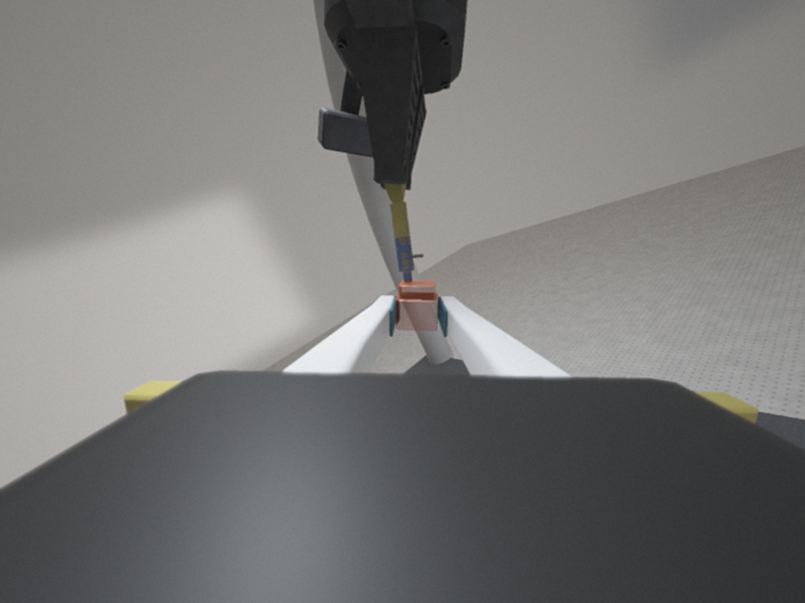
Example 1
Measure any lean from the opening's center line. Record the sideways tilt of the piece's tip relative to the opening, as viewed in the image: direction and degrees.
Right, 7°

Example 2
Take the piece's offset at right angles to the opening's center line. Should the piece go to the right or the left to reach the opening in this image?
The right

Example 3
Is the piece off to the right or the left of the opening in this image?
The left

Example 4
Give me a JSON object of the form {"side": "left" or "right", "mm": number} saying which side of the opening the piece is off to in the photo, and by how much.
{"side": "left", "mm": 5.1}
